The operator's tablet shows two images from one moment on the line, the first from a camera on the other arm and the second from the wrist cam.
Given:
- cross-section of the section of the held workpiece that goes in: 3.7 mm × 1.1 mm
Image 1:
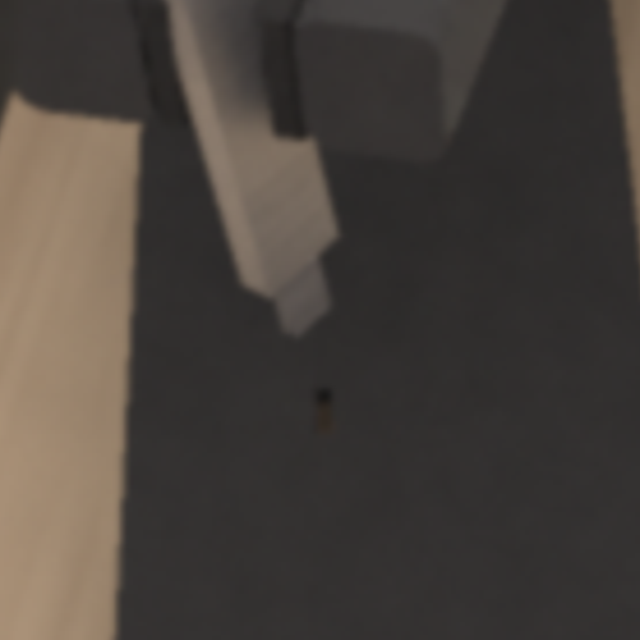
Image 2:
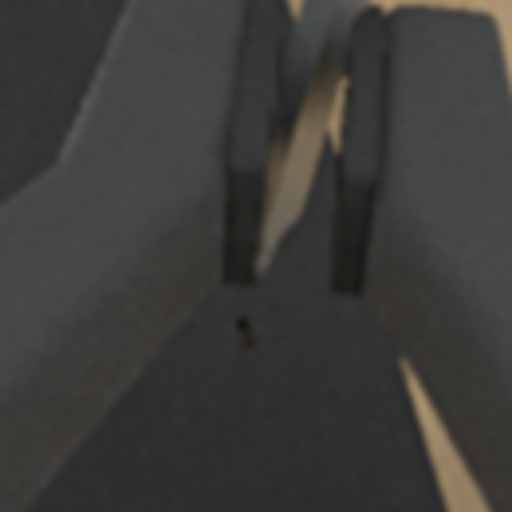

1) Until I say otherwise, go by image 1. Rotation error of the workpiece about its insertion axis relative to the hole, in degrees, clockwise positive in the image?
+42

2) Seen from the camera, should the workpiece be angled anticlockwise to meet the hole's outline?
Yes

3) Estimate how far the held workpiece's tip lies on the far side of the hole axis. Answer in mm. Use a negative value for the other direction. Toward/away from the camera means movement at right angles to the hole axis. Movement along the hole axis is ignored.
1.3

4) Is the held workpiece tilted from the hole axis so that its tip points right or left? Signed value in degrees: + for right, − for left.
3

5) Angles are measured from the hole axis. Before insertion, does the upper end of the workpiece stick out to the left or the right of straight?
left

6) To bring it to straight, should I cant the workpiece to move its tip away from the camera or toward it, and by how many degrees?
Tip away from the camera, 9°

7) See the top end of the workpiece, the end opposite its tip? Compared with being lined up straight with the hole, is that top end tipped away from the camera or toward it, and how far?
Away from the camera, 9 degrees.

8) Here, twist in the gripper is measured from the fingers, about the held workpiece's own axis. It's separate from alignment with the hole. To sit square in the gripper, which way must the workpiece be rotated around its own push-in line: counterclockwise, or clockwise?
It must be rotated counterclockwise, by 28 degrees.

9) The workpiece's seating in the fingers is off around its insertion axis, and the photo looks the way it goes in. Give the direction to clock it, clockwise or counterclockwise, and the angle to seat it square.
counterclockwise, 28°
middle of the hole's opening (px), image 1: (323, 411)
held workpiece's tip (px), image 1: (307, 319)
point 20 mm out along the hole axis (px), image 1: (291, 247)
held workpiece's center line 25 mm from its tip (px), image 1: (232, 49)
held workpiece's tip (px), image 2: (255, 270)
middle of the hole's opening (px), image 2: (244, 332)
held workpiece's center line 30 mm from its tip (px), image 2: (325, 36)
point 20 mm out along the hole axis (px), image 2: (261, 178)
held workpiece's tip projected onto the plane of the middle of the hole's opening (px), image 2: (247, 343)
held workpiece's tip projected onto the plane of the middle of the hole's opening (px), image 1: (322, 396)

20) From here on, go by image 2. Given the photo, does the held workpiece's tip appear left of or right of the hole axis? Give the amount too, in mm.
right, 0.3 mm

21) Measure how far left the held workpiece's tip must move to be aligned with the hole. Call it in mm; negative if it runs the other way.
0.3
